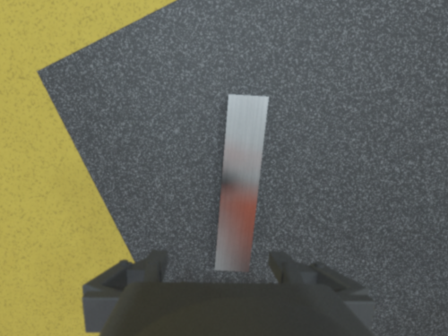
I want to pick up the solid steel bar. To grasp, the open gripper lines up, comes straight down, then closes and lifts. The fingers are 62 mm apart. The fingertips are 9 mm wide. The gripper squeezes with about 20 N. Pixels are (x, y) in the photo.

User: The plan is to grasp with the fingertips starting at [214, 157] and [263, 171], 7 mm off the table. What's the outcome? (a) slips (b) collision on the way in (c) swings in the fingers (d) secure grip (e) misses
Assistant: c
